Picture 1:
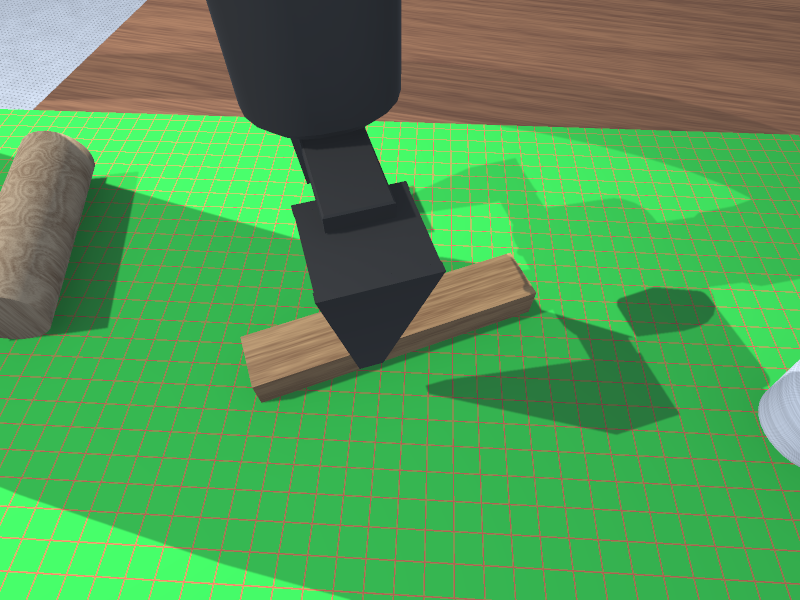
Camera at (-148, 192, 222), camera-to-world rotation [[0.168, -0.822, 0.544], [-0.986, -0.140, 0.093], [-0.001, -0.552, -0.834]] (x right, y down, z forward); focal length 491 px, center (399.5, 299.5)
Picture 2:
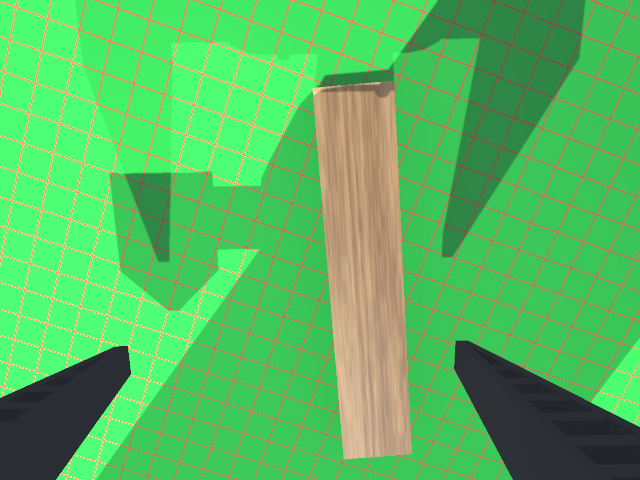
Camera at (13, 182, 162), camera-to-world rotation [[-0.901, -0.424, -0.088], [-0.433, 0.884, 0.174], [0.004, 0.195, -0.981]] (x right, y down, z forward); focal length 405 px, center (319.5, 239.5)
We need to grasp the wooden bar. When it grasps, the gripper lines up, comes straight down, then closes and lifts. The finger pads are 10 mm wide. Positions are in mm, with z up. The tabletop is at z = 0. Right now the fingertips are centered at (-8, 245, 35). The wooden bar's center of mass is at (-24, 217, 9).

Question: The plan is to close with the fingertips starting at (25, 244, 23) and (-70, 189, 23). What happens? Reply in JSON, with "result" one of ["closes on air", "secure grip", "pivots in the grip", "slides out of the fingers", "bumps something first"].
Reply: {"result": "closes on air"}
